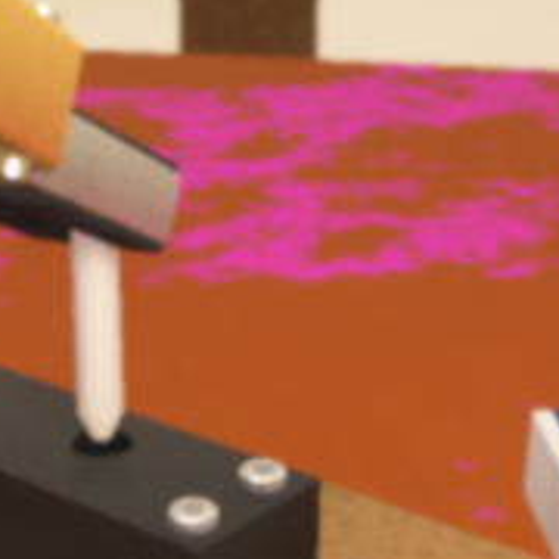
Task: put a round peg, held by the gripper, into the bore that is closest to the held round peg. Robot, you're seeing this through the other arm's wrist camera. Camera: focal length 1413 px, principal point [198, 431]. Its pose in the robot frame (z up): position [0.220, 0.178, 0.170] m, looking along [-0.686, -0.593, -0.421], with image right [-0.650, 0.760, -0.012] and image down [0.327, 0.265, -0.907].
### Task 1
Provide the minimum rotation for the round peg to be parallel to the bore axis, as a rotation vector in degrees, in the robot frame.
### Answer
[-14, 15, 0]
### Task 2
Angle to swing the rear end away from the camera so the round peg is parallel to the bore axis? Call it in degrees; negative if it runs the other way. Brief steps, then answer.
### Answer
If it were straight, the round peg would be seen about 65° from end-on
It's seen about 86° from end-on
Its rear end leans 86 - 65 = 21° away from the camera, so its tip points toward the camera
Answer: -21
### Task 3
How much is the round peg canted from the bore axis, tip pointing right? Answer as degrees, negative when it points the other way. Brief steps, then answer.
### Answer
Tip at [101, 438]
20 mm back along its center line: [95, 295]
If it were straight, that would be at [95, 304]
The difference has a component of 1.3 px right
At about 7.31 px/mm, that's 1.3 / 7.31 = 0.2 mm
Its rear end leans asin(0.2 / 20) = 1° that way, so its tip points left
Answer: -1
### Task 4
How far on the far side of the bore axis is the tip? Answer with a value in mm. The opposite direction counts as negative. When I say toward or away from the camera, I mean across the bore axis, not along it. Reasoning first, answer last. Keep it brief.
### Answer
Tip at [101, 438], bore at [102, 442]
Gap along the axis ≈ 0.6 mm
Pushed straight in, it lands at [101, 442]
Its miss has a component of 0.4 px toward the camera
Scale that way ≈ 3.03 px/mm
Offset = 0.4 / 3.03 = 0.1 mm
Answer: -0.1
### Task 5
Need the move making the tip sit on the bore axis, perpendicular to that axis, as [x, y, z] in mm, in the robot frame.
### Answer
[-0.2, 0.0, 0.0]
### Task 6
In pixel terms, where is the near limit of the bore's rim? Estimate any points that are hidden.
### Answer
[102, 455]
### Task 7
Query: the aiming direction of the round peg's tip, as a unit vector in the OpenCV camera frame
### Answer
[0.03, 1.00, 0.07]
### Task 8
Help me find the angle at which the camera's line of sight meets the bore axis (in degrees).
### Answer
65°
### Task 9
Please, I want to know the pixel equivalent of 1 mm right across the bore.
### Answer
7.1
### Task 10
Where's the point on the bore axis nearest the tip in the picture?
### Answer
[102, 438]
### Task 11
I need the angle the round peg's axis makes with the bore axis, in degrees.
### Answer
21°
